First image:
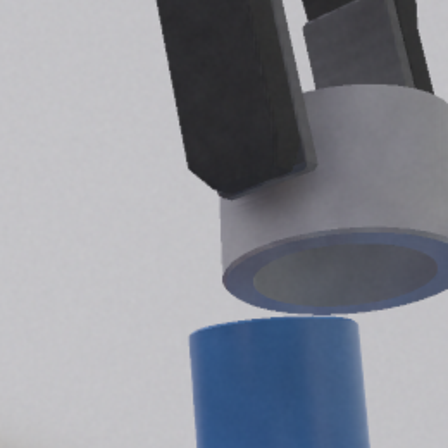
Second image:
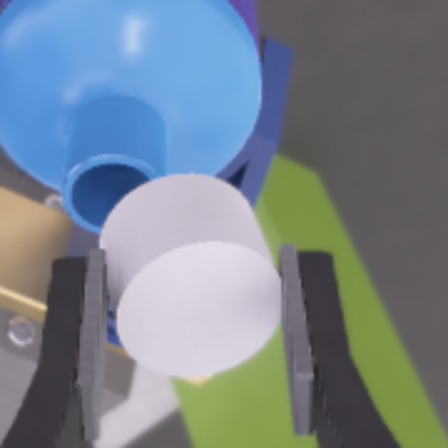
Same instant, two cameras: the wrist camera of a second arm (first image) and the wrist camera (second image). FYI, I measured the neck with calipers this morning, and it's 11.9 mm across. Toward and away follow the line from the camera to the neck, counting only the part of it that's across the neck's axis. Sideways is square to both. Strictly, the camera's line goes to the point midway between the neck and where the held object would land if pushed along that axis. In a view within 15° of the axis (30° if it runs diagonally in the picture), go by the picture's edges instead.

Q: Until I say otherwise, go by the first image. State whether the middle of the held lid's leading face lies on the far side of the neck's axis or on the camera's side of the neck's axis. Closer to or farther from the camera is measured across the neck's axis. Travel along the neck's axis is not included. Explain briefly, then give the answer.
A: The first image: leading end at (342, 276), neck at (270, 328)
The second image: leading end at (177, 238), neck at (114, 197)
Let g be the gap along the axis, d the offset away from the first image's camera, and s the offset to the right in the first image
s ≈ 5.3 mm
In the first image it looks 3.8 mm out along the axis: 0.99 g - 0.15 d = 3.8
In the second image it looks 7.3 mm across the axis (right is positive): 0.83 d + 0.56 s = 7.3
Solving: g = 4.6 mm, d = 5.2 mm
So: Far side

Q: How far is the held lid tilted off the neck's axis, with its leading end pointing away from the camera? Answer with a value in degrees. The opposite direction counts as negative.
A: -12

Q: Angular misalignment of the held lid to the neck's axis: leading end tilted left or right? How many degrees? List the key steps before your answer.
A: Leading end at (342, 276)
10 mm back along its center line: (334, 166)
If it were straight, that would be at (331, 157)
The difference has a component of 3.1 px right
At about 14.03 px/mm, that's 3.1 / 14.03 = 0.2 mm
Its back end leans asin(0.2 / 10) = 1° that way, so its leading end points left
So: 1 degree left
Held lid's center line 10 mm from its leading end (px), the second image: (196, 296)
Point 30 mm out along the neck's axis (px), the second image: (100, 405)
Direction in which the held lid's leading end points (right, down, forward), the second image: [-0.18, -0.48, 0.86]
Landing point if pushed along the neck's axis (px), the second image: (177, 211)
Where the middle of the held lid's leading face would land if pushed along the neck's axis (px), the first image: (347, 332)
